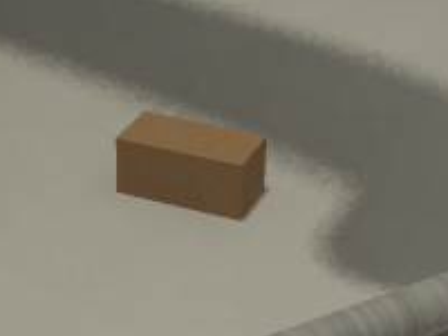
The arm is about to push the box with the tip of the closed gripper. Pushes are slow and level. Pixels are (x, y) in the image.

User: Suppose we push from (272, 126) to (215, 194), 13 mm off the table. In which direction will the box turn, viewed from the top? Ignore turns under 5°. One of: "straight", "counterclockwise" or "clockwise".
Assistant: clockwise
